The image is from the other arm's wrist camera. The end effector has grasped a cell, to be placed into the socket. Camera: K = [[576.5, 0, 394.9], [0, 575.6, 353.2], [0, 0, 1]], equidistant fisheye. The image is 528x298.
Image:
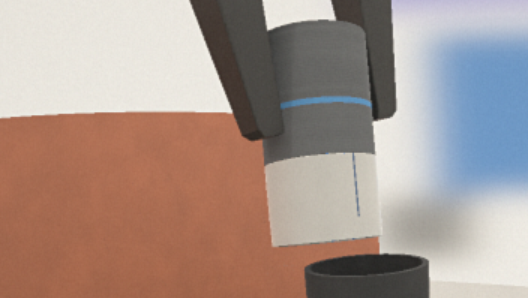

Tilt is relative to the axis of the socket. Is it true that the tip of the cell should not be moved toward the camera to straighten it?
Yes
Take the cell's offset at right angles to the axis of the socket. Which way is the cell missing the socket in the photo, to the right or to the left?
It's missing it to the left.
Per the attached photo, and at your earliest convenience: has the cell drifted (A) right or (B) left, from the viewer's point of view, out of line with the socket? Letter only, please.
B
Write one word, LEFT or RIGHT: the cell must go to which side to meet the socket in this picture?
RIGHT
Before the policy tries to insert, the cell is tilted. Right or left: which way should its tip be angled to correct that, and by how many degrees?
Left, 2 degrees
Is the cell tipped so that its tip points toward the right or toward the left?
Its tip points toward the right.
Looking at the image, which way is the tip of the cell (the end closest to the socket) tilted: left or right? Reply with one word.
right
